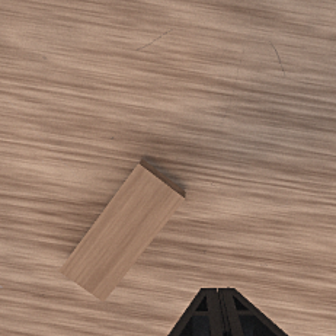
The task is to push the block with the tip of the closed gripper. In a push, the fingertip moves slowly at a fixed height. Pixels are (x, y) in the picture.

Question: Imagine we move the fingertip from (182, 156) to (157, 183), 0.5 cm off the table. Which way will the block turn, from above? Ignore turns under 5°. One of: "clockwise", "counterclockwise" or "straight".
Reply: straight
